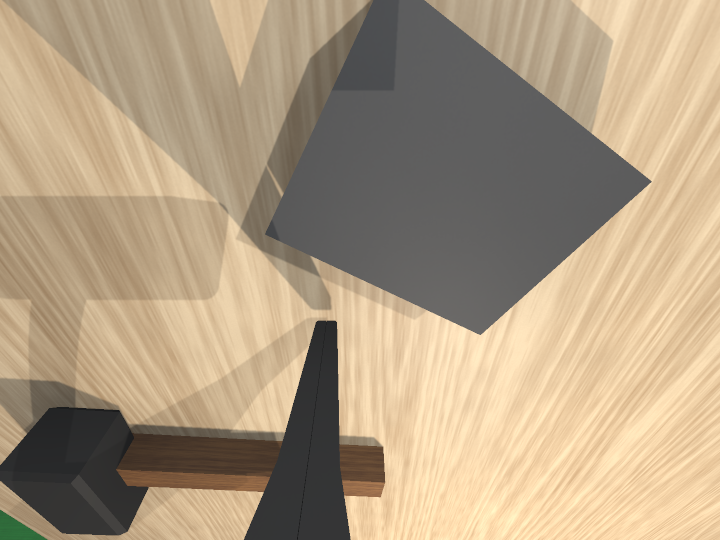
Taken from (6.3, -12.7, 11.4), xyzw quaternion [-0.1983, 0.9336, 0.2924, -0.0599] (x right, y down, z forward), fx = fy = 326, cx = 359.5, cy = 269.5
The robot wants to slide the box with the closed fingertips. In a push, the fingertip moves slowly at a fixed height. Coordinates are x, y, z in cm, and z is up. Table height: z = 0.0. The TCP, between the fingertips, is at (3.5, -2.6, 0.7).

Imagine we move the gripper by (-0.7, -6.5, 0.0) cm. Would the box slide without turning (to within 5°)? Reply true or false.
true

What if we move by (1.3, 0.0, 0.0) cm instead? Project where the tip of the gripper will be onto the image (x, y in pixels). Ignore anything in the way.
(300, 316)

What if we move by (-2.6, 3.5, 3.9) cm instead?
(347, 462)

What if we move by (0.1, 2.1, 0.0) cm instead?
(309, 353)
